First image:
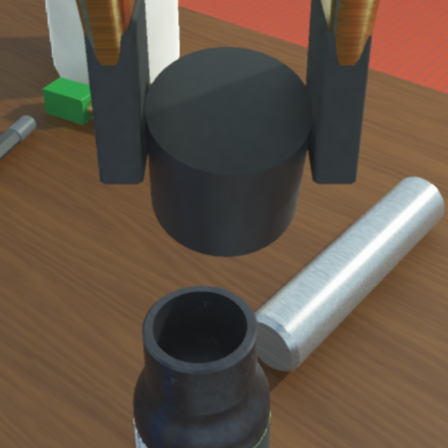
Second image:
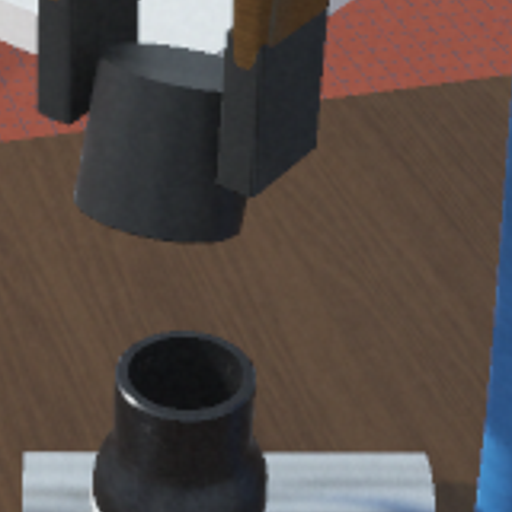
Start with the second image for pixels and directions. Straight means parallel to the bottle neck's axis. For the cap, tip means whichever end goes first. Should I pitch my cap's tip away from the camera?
Yes.
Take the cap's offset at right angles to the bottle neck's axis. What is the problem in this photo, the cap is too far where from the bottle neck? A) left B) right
A
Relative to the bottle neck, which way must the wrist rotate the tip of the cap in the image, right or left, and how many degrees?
Right, 8 degrees
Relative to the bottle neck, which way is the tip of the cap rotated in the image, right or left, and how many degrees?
Left, 8 degrees
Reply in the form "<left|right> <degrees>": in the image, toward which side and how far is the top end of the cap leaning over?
right 8
